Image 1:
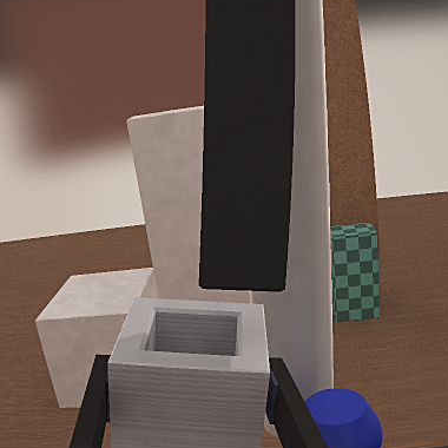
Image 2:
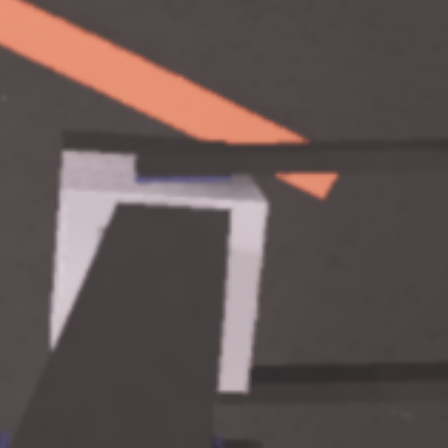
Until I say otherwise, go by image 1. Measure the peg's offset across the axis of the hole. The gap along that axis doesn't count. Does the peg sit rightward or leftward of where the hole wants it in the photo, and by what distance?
Rightward, 9.7 mm
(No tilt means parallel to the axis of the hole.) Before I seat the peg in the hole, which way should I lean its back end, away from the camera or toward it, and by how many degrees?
Toward the camera, by 8.5 degrees.
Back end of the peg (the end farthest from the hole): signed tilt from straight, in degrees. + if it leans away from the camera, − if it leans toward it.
8.5°
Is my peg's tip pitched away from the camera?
No.
